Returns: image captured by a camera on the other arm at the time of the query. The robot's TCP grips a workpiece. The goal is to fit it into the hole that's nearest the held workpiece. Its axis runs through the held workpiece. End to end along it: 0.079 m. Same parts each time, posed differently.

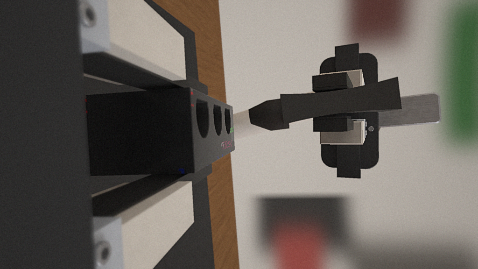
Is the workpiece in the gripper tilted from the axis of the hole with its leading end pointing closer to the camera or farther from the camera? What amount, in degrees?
0.6° farther
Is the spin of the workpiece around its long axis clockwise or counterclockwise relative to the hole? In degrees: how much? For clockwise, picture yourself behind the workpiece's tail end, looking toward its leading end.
0.0°
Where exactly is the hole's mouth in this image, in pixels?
(218, 116)
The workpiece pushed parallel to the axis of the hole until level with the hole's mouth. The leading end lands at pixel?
(218, 116)
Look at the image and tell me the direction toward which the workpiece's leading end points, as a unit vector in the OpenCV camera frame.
[-0.98, 0.12, 0.16]

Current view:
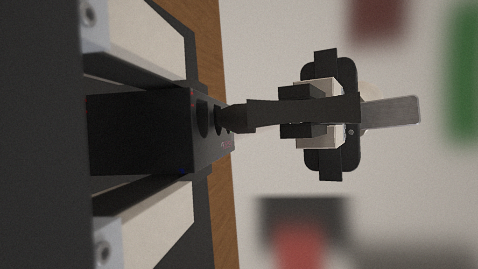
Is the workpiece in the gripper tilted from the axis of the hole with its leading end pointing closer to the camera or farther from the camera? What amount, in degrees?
0.0°
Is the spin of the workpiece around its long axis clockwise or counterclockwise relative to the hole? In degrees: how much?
0.0°
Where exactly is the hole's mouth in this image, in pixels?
(218, 116)
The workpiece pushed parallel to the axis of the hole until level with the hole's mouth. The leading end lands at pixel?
(218, 116)
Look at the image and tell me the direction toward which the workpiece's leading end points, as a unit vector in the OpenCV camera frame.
[-0.99, 0.05, 0.14]

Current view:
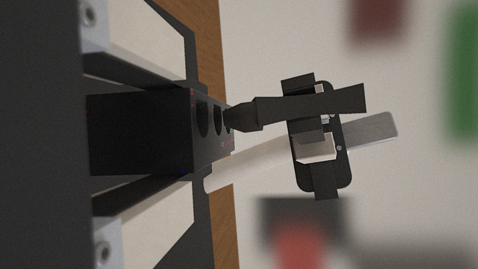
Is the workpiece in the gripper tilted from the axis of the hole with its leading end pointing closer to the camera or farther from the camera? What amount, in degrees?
9.1° closer
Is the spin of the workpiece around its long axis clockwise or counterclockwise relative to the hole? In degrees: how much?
2.1° counterclockwise
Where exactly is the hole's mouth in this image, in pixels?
(218, 116)
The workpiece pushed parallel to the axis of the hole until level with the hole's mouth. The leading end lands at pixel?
(216, 117)
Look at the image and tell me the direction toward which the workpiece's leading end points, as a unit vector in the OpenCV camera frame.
[-0.99, 0.13, -0.01]

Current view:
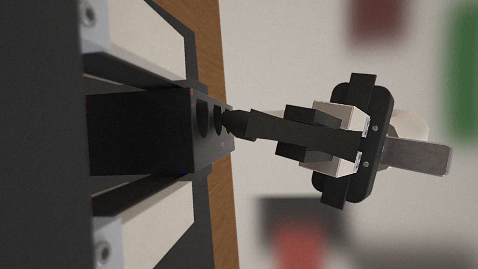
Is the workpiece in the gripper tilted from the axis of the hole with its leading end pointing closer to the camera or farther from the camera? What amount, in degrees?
9.6° farther
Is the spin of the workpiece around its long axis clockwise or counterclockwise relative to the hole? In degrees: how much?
0.2° clockwise
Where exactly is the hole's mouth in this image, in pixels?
(218, 116)
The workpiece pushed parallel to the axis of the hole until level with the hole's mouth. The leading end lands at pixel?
(220, 117)
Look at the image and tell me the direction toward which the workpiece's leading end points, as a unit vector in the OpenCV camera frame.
[-0.94, -0.22, 0.28]

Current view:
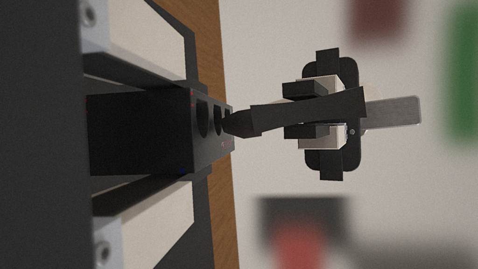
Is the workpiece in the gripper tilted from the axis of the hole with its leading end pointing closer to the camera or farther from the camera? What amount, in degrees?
0.1° farther
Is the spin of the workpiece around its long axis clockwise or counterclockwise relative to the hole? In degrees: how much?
4.7° counterclockwise
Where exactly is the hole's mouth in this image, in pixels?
(218, 116)
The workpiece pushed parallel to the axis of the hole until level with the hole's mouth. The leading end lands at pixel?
(218, 123)
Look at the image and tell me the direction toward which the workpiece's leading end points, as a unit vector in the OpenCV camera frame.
[-0.98, 0.15, 0.15]
